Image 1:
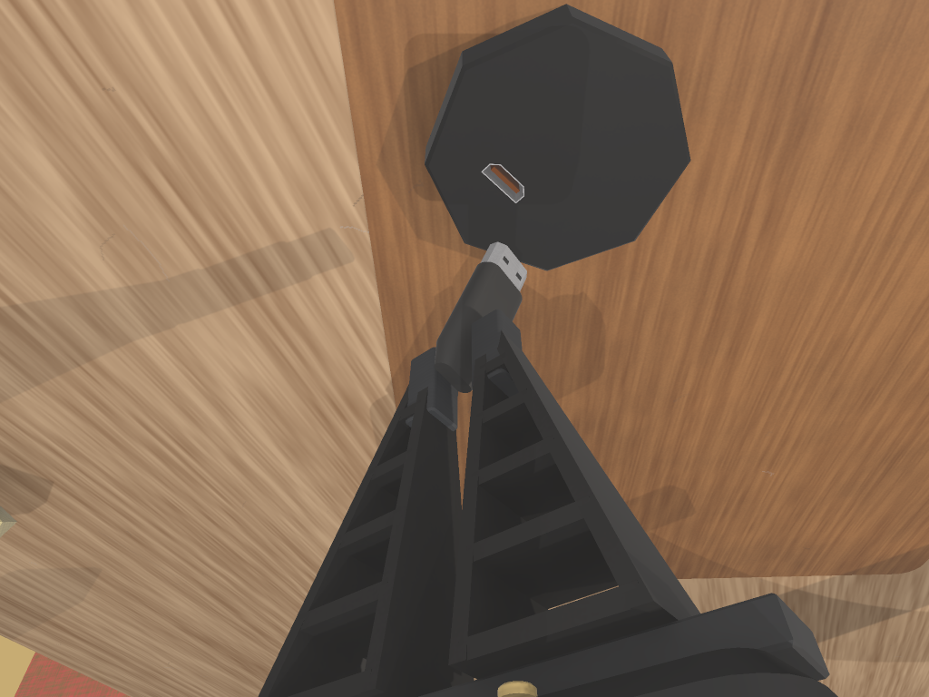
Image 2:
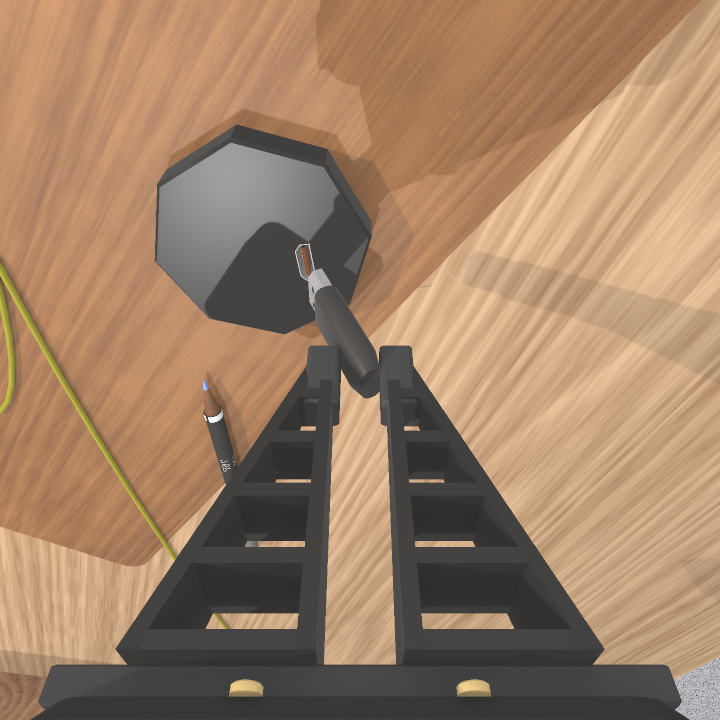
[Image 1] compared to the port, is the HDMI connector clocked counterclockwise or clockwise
clockwise

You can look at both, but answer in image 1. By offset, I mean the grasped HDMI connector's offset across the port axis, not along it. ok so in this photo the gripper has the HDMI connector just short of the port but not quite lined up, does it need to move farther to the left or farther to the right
farther to the right

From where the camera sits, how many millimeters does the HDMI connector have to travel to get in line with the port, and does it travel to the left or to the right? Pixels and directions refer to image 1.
1.0 mm, to the right

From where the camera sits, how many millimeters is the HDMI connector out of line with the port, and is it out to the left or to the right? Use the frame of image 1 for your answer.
1.0 mm, to the left

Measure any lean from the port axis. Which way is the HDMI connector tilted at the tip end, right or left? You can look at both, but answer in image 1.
Right

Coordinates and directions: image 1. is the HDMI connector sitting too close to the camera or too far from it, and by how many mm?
too far from the camera, 9.4 mm

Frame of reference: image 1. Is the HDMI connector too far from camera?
Yes

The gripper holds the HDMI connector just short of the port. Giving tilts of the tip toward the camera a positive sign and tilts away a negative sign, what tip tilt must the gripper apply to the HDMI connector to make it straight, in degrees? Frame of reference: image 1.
-6.9°
